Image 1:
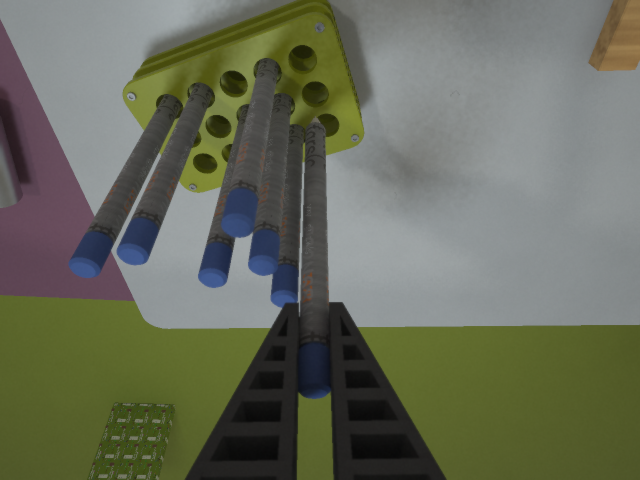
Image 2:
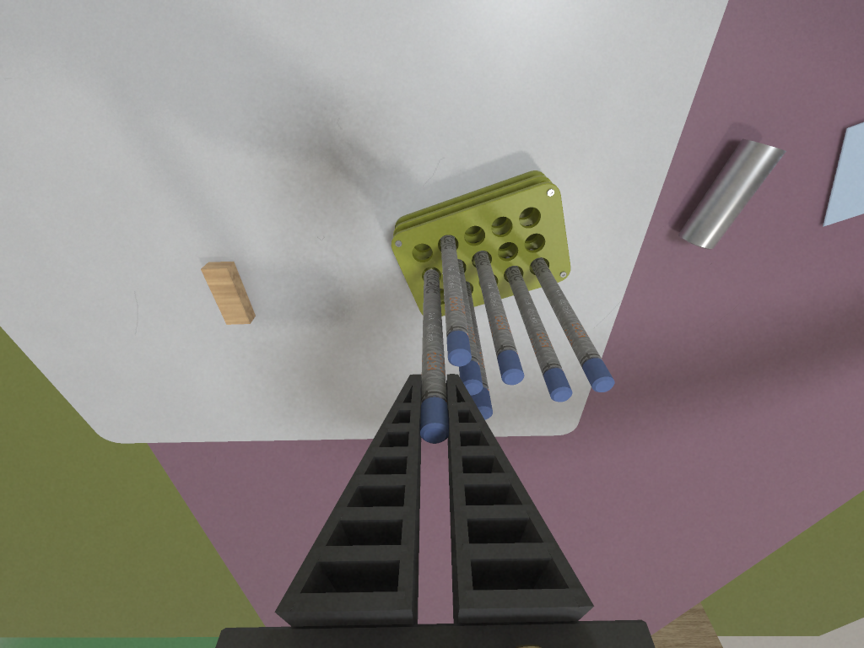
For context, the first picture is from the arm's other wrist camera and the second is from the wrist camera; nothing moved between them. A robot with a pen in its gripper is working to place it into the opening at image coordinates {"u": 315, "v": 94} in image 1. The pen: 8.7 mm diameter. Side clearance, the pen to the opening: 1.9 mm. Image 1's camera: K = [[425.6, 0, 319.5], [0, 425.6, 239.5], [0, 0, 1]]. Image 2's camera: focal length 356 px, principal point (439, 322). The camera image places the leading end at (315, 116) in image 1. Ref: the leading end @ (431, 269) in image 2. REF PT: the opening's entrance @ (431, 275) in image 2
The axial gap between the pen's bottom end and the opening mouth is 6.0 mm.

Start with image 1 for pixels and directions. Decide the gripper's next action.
Tilt the pen's rear end 5° toward the camera, pivoting on its leading end. Move the pen 7.8 mm toward the camera. Then push it straight in.
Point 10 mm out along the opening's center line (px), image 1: (315, 104)
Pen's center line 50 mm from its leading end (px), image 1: (315, 190)
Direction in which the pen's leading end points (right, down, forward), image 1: [0.00, -0.75, 0.66]
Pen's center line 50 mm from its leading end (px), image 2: (432, 308)
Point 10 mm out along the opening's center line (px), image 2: (431, 283)
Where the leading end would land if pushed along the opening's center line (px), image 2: (431, 264)
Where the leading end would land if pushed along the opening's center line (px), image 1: (315, 110)

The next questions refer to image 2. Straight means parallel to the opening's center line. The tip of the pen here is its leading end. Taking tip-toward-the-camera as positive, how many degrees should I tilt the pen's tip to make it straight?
5 degrees

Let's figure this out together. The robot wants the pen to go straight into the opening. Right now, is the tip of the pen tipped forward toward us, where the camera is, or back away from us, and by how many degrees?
Back away from us, 5 degrees.

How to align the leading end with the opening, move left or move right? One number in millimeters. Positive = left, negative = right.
-0.1
